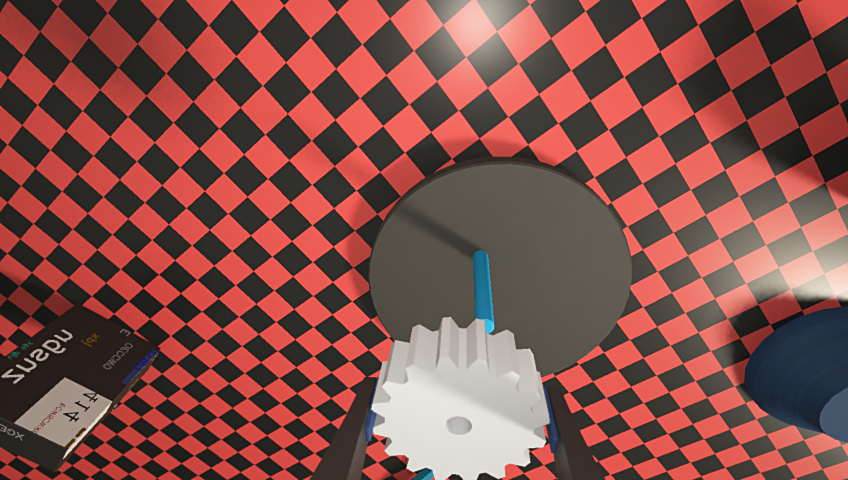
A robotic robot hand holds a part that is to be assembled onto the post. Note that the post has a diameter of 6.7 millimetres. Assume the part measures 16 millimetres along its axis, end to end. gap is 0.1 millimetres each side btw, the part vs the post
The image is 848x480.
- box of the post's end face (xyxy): [477, 321, 492, 333]
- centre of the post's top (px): (484, 327)

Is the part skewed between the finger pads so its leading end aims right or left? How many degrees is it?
0°
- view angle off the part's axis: 45°
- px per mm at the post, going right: 2.9
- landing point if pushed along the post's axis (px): (460, 322)

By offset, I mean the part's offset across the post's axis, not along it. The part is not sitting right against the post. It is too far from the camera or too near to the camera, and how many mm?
Too near to the camera, by 2.4 mm.

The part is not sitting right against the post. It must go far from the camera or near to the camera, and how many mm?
Far from the camera, by 2.4 mm.

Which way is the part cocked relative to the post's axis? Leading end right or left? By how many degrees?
0°
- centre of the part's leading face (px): (459, 381)
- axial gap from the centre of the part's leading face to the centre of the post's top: 27.6 mm
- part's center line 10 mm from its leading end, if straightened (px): (458, 408)
